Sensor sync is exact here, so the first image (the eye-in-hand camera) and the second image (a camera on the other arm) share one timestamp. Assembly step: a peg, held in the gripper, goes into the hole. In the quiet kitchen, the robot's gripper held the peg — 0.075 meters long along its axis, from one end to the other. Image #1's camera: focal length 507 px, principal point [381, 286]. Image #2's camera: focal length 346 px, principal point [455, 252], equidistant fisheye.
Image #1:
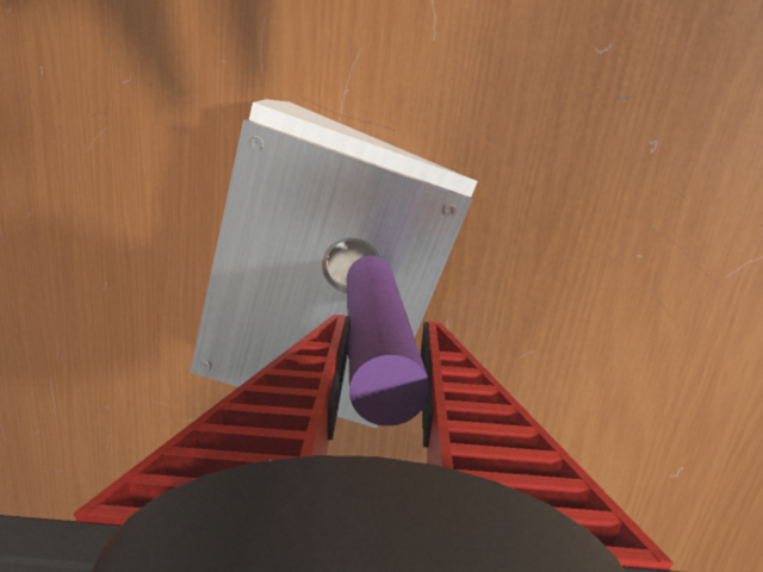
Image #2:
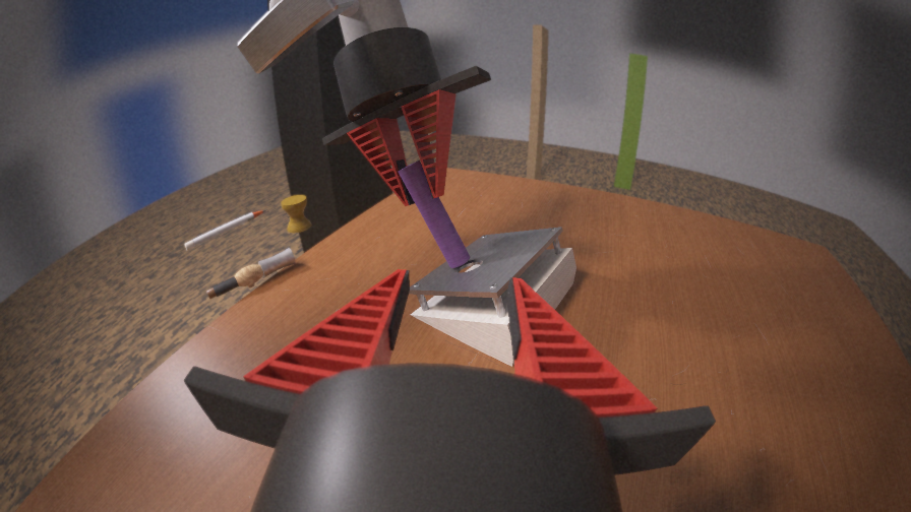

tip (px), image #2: [459, 261]

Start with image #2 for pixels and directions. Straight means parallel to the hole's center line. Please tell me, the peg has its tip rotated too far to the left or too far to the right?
Too far to the right.

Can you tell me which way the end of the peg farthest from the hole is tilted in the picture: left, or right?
Left
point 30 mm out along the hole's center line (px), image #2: [454, 225]

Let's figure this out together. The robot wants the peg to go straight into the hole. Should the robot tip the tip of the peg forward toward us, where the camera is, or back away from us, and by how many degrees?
Forward toward us, 2 degrees.

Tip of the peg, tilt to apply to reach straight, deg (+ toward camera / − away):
2°
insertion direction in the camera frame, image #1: [0.04, -0.40, 0.91]
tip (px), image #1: [370, 278]

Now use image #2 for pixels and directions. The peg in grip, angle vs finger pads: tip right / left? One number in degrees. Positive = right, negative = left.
6
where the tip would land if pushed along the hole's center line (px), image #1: [370, 274]
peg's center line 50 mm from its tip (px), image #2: [426, 199]

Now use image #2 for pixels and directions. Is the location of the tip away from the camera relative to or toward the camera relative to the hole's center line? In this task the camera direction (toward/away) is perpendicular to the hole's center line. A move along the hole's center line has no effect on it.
away

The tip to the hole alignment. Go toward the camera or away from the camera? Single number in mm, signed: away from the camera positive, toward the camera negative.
-5
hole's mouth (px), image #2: [468, 265]
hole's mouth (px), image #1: [352, 266]
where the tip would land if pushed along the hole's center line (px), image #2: [461, 265]
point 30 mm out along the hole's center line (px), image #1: [341, 304]
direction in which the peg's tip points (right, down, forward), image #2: [0.45, 0.84, 0.31]

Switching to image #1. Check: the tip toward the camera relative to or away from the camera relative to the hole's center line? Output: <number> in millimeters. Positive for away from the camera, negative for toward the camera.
2
